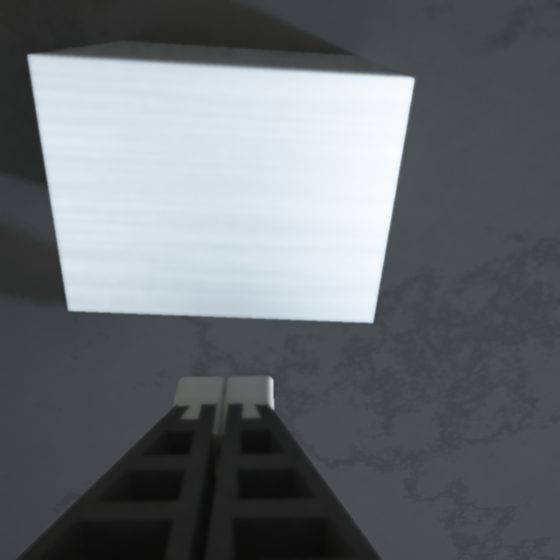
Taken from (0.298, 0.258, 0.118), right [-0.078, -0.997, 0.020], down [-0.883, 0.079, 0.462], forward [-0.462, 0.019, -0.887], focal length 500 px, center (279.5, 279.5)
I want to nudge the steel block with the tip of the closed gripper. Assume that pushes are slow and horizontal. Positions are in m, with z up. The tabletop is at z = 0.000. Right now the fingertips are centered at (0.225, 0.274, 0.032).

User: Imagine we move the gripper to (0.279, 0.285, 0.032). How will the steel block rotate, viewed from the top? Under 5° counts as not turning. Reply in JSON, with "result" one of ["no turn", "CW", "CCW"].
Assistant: {"result": "CW"}

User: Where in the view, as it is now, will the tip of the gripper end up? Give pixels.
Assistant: (120, 157)

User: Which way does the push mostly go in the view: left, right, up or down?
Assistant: up

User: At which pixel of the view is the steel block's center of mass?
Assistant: (233, 165)

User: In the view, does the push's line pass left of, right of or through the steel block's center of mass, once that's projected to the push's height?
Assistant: Left of it

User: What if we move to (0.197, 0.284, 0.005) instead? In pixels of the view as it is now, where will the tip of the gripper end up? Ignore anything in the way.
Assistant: (210, 414)

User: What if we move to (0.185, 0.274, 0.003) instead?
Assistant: (250, 433)
